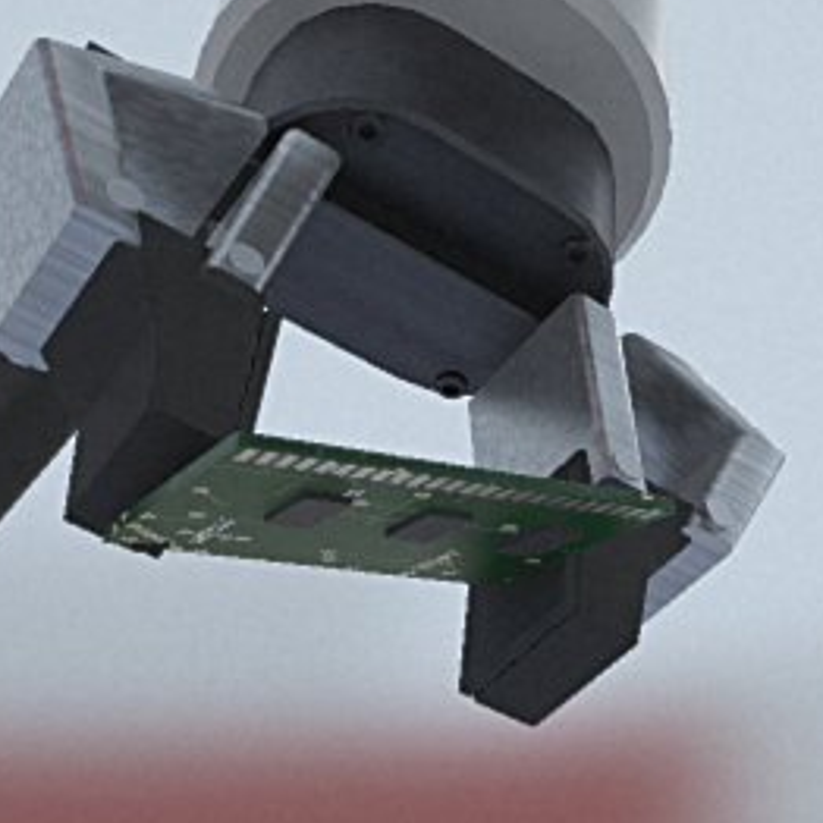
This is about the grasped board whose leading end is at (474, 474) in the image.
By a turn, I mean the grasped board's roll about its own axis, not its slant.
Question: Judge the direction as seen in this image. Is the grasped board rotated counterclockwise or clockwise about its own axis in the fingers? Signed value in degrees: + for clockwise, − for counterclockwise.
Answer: -17.9

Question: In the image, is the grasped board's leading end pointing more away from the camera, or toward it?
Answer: Toward

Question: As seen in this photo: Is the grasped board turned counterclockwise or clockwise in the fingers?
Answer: Counterclockwise

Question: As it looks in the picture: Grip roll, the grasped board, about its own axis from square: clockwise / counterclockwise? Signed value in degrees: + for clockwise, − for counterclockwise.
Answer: -17.9

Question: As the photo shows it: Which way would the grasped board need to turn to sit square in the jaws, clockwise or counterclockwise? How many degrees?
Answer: Clockwise, 17.9°
